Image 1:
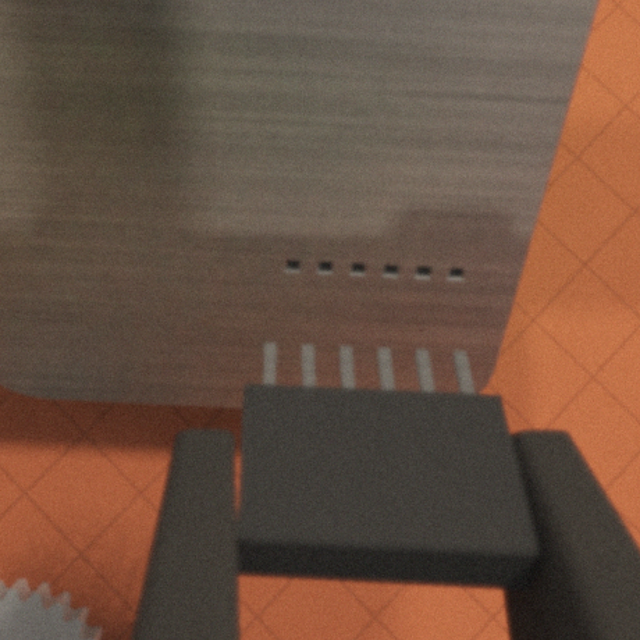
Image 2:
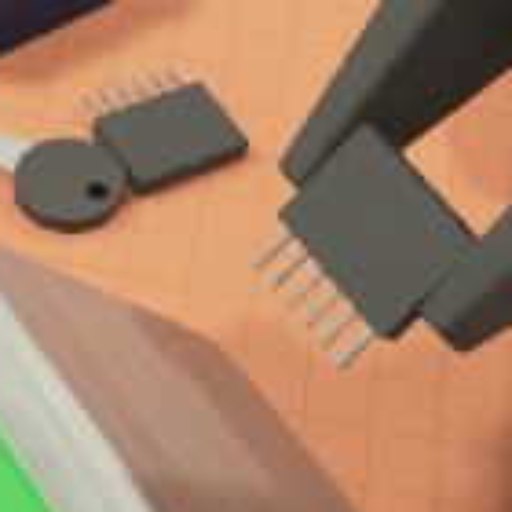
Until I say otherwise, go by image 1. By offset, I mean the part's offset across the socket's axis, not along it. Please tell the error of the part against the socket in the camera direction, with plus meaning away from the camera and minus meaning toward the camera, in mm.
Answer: -5 mm

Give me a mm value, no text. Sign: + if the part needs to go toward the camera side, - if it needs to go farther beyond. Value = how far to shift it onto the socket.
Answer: -5

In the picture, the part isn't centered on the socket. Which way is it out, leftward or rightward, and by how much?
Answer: Leftward, 2 mm

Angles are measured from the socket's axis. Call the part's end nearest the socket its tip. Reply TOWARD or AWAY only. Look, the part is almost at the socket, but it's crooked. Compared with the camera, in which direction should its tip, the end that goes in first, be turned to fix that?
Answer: TOWARD

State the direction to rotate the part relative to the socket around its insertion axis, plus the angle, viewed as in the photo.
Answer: clockwise, 2.3°

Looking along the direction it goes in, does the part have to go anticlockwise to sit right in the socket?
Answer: No
